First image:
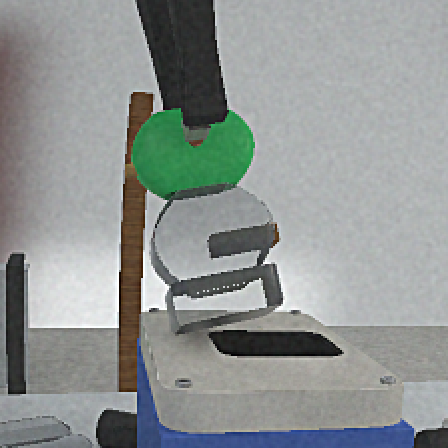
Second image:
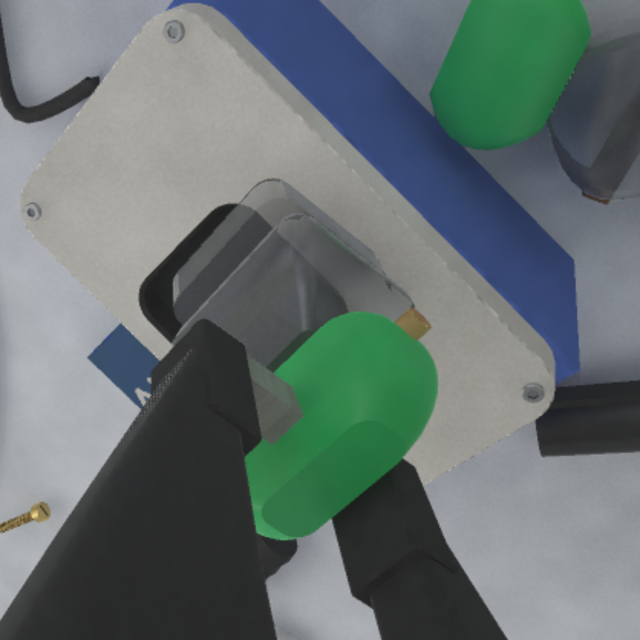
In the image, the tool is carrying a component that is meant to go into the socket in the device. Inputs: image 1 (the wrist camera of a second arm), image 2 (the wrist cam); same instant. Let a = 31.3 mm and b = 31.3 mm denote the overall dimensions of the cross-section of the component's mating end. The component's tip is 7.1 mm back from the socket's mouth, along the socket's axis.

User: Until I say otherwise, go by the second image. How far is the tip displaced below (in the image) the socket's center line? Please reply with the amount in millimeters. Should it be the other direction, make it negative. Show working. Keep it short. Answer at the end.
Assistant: Tip at (273, 272), socket at (238, 307)
Gap along the axis ≈ 7.1 mm
Pushed straight in, it lands at (282, 260)
Its miss has a component of 55.0 px up in the image
Scale that way ≈ 4.33 px/mm
Offset = 55.0 / 4.33 = 12.7 mm
So: -12.7
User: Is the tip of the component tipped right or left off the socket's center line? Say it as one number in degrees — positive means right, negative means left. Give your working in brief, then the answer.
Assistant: Tip at (273, 272)
50 mm back along its center line: (313, 416)
If it were straight, that would be at (191, 395)
The difference has a component of 119.1 px right
At about 6.53 px/mm, that's 119.1 / 6.53 = 18.2 mm
Its tail end leans asin(18.2 / 50) = 21° that way, so its tip points left
So: -21
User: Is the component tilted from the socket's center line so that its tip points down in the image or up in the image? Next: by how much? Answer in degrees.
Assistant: 1 degree up
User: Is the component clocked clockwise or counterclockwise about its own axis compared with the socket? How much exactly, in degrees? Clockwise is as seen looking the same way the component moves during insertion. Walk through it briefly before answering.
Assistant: Across its tip, its midline runs from (224, 324) to (326, 217)
Matched to the socket, that would run from (223, 323) to (327, 218)
So it's rolled about 1° counterclockwise
So: 1 degree counterclockwise
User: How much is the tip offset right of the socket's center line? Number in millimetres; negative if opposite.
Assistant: 8.4
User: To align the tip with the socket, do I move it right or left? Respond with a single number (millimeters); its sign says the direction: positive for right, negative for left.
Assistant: -8.4
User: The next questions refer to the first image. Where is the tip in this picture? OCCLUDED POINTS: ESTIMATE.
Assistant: (226, 320)
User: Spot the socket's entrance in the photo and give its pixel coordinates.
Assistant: (273, 342)
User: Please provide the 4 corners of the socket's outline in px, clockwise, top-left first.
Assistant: (208, 330), (314, 331), (347, 355), (225, 356)
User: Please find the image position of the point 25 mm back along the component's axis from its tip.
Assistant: (209, 238)
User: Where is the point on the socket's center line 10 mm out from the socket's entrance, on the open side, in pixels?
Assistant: (275, 310)
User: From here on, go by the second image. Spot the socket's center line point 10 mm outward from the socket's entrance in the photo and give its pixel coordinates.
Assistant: (224, 327)
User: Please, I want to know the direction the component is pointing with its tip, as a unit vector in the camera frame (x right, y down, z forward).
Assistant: [0.04, -0.53, 0.85]
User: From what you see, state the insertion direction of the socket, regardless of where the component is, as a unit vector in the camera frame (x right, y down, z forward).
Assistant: [0.40, -0.47, 0.79]
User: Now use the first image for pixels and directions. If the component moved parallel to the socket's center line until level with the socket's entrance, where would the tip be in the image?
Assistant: (225, 343)
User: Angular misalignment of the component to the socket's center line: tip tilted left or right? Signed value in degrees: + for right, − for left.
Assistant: 15
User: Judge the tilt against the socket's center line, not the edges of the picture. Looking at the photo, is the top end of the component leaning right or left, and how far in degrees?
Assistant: Left, 15°
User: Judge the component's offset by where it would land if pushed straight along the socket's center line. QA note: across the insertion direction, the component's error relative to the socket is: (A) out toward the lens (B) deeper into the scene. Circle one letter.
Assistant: A
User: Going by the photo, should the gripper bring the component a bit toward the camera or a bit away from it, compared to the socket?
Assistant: A bit away from the camera, 4.3 mm.
